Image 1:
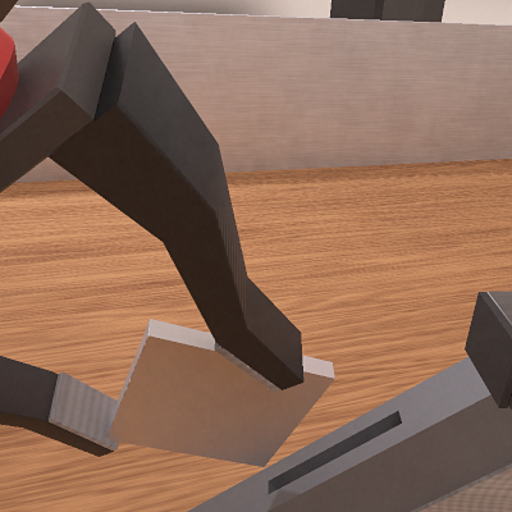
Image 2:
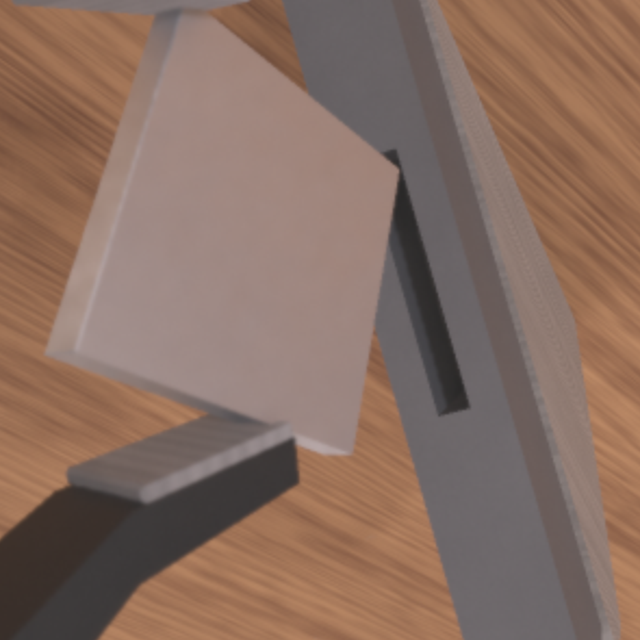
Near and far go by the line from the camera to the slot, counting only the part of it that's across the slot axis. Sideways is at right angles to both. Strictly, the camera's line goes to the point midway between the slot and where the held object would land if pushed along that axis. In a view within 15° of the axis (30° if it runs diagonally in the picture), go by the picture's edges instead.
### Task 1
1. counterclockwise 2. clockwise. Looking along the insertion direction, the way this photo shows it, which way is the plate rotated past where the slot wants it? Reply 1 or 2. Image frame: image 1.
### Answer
2

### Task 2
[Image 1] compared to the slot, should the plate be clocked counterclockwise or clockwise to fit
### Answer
counterclockwise

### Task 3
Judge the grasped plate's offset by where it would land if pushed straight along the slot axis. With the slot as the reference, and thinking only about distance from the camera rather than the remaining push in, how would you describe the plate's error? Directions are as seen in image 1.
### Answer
Closer to the camera than the target

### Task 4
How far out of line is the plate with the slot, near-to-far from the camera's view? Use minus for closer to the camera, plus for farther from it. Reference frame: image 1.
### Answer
-3.3 mm

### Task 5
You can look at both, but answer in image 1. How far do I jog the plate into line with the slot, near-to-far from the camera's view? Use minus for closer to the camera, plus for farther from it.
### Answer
+3.3 mm

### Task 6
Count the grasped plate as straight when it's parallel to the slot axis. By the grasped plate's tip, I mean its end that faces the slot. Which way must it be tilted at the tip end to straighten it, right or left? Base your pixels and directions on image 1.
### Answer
left

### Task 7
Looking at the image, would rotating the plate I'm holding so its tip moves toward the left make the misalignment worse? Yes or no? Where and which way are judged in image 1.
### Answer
No
